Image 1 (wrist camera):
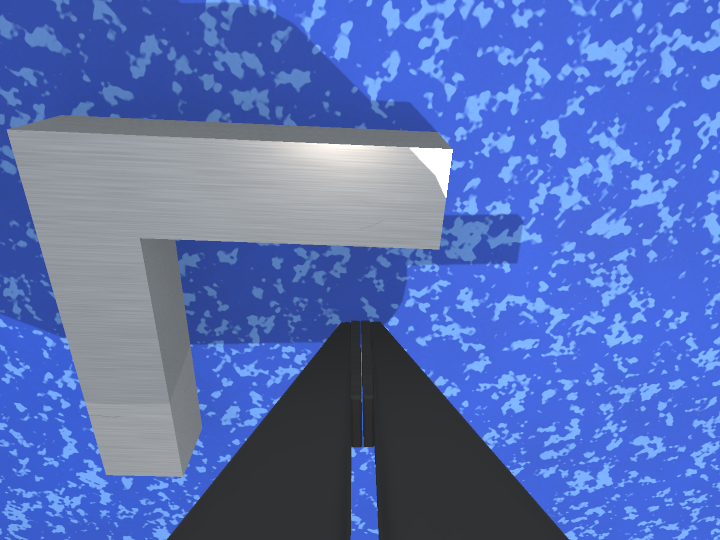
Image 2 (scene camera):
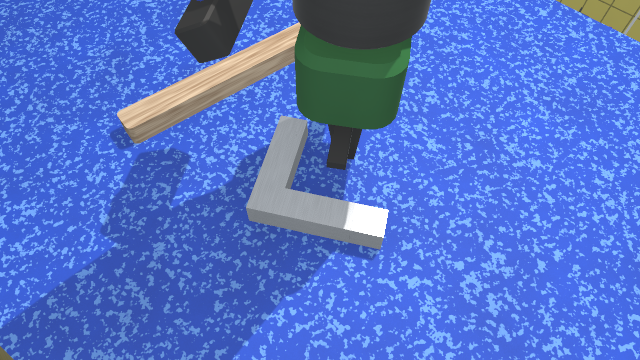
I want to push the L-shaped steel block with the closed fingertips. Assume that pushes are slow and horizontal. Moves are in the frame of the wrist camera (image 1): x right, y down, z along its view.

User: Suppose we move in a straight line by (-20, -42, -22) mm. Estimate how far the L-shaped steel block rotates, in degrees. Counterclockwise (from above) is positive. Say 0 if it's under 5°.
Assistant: 21
